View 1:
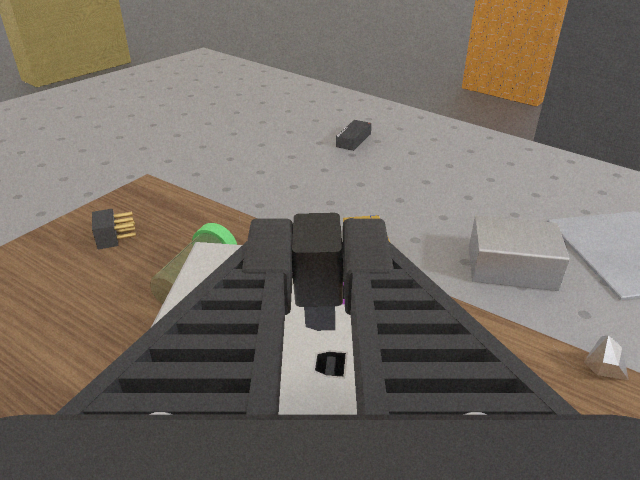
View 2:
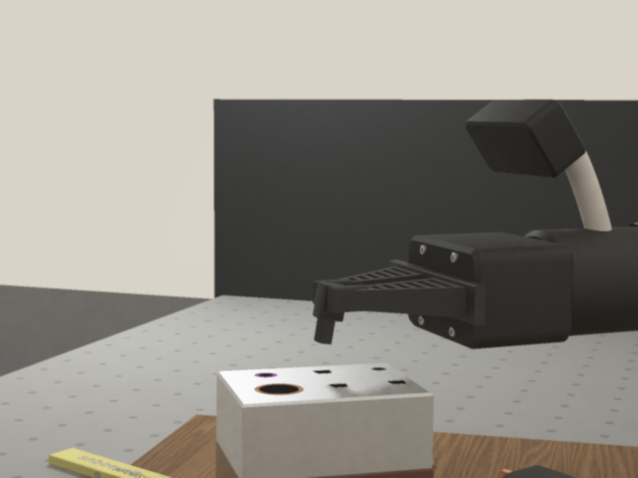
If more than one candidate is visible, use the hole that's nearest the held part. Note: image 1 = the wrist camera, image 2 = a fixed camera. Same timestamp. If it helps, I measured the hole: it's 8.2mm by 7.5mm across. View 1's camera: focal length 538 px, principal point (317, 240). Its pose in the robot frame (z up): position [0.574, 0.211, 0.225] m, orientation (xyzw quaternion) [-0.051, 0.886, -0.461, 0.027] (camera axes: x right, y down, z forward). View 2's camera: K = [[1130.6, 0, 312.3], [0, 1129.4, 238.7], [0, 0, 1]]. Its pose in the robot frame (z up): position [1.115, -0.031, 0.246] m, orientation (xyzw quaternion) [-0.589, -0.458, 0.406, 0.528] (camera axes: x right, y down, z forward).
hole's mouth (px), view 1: (330, 363)
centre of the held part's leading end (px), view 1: (320, 318)
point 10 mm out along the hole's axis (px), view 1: (330, 336)
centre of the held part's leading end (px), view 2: (323, 342)
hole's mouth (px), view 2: (323, 372)
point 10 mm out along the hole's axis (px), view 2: (323, 352)
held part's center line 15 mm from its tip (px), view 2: (328, 313)
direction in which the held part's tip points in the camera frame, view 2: [-0.16, 0.98, 0.08]
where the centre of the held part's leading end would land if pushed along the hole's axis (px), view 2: (323, 373)
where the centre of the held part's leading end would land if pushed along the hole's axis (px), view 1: (320, 361)
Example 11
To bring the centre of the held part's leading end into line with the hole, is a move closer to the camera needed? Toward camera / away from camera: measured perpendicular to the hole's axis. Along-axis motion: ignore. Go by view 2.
no
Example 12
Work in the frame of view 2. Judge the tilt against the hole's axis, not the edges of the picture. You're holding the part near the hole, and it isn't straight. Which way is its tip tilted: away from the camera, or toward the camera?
toward
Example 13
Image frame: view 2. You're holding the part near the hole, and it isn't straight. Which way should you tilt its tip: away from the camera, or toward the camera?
away
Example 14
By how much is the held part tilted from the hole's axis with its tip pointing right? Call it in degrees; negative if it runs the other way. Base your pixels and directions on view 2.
-9
